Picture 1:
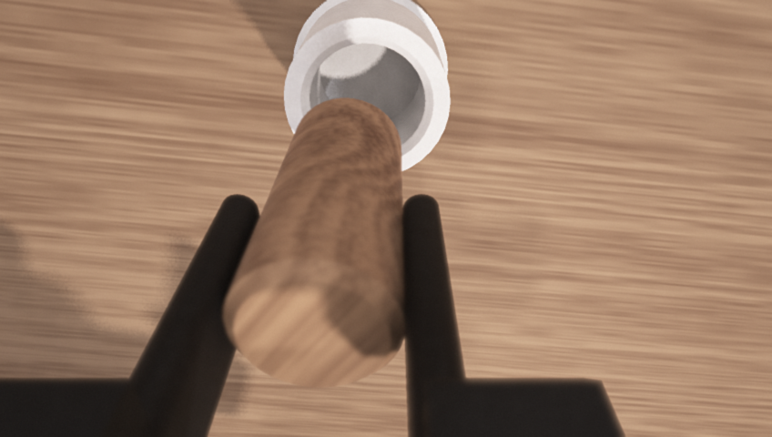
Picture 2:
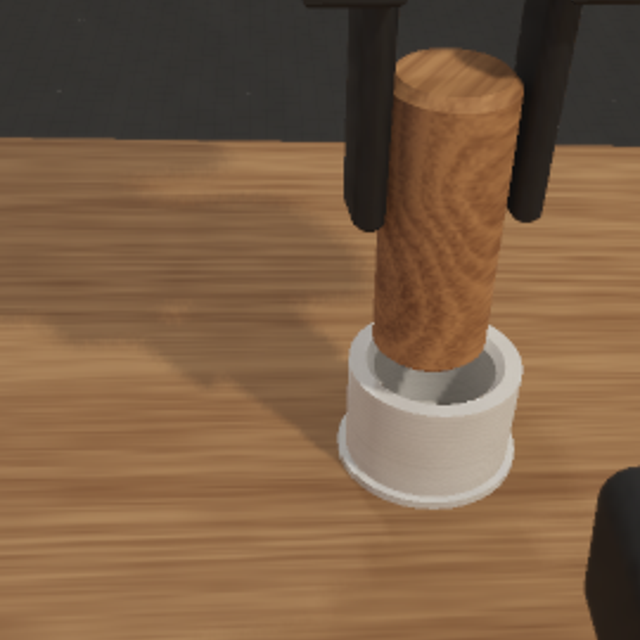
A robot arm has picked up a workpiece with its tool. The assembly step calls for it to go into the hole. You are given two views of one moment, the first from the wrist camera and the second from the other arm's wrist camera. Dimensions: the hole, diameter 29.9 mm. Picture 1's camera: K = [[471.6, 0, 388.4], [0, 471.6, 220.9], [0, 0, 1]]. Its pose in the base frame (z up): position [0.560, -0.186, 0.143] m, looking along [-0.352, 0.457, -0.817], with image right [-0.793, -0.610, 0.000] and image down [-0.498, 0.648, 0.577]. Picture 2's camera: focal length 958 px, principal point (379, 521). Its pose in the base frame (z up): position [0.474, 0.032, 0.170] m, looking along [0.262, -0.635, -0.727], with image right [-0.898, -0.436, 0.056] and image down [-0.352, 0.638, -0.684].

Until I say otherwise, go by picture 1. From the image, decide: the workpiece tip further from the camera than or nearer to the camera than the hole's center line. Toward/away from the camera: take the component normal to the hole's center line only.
Further
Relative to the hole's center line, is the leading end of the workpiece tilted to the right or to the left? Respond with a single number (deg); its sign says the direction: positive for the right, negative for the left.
1
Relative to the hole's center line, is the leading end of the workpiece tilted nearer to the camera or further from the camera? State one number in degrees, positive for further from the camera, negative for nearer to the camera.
0
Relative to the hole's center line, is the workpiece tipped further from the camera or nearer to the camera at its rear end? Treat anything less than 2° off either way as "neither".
neither
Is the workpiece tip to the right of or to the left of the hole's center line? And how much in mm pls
Left, 3.3 mm
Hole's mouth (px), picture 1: (367, 106)
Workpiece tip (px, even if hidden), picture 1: (348, 146)
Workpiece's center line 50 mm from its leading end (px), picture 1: (322, 287)
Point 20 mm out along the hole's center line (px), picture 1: (363, 140)
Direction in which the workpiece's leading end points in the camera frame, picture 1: [0.01, -0.58, 0.82]
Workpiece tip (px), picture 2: (428, 342)
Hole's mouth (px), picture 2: (435, 359)
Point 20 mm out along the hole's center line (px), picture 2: (444, 288)
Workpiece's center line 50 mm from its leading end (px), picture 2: (449, 128)
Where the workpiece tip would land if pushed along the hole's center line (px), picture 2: (424, 377)
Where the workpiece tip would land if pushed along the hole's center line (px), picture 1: (351, 128)
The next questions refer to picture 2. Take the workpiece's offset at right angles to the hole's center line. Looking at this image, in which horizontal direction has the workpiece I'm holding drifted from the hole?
To the left.
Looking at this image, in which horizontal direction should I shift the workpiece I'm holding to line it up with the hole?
To the right.
